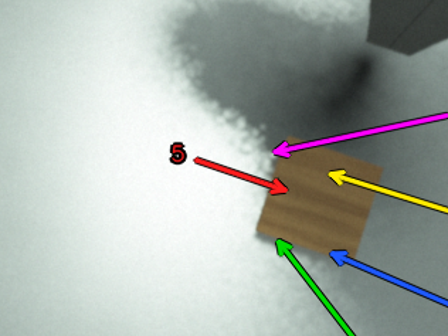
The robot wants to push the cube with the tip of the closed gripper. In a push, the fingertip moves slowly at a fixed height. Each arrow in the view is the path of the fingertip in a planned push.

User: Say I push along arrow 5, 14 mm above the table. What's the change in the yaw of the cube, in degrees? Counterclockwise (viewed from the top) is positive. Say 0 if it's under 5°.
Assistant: 0
